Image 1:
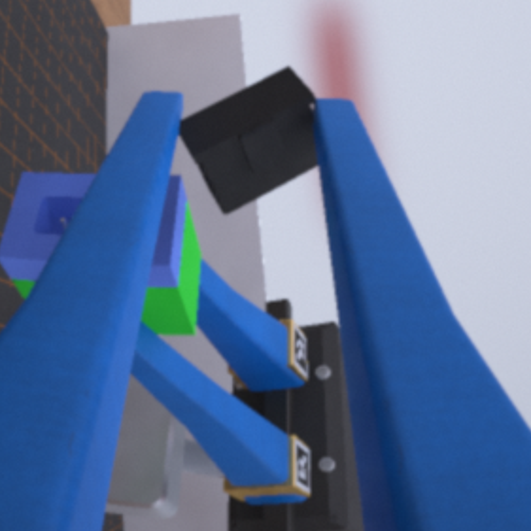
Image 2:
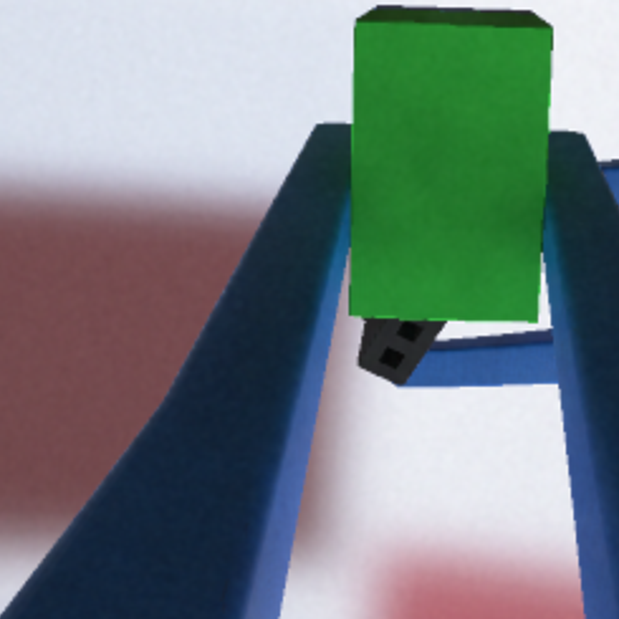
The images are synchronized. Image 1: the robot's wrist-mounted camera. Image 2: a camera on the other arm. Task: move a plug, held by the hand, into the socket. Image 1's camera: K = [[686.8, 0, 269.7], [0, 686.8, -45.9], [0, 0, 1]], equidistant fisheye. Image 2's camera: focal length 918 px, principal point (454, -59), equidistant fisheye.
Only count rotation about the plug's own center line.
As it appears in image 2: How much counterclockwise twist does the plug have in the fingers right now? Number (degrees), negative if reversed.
-27
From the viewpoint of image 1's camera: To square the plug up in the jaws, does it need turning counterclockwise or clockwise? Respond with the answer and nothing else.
Clockwise
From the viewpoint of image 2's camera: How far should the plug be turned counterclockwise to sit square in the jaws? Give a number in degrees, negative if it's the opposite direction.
27
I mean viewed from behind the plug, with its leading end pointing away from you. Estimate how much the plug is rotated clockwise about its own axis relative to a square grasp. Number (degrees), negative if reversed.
-27
